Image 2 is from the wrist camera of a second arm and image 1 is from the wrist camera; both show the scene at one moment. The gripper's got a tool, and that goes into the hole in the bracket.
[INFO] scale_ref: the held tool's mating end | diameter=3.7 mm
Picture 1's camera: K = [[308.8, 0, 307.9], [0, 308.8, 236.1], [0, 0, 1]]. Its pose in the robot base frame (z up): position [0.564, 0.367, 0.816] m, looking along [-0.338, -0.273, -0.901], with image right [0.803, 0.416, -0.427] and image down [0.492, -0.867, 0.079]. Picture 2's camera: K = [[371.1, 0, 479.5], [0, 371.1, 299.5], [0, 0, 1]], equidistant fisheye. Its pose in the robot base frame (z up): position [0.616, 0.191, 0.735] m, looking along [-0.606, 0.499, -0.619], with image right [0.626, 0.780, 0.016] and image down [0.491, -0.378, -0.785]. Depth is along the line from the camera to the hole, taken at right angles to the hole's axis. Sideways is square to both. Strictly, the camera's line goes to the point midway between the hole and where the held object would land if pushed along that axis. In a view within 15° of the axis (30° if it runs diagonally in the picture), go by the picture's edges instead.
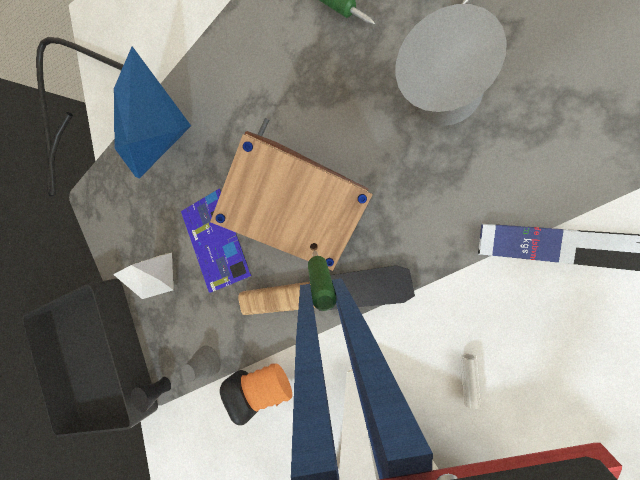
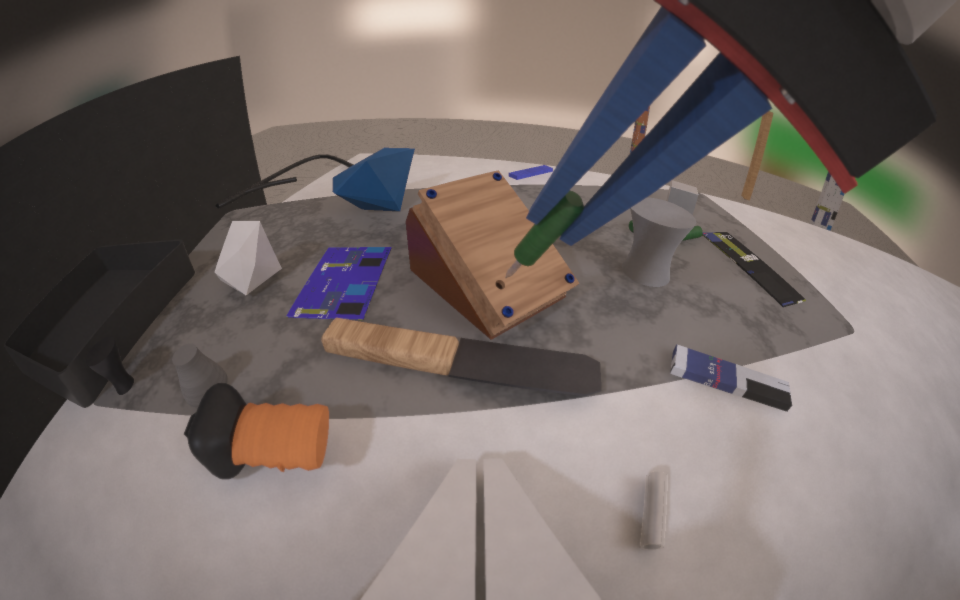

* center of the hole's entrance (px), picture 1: (313, 246)
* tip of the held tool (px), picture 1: (314, 250)
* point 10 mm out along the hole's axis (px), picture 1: (315, 252)
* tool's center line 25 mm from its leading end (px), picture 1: (317, 265)
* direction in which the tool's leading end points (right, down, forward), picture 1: [-0.06, -0.33, 0.94]
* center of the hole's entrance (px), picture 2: (500, 284)
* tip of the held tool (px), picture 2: (505, 277)
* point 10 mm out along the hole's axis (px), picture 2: (507, 276)
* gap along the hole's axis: 7.4 mm
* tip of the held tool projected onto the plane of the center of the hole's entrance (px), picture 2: (500, 284)
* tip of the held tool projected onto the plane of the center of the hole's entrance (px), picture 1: (313, 246)
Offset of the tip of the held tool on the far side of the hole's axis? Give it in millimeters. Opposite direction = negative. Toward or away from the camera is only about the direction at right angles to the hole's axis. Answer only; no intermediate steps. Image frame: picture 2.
0.1
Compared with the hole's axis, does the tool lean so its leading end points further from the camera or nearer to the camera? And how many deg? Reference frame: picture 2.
0 degrees
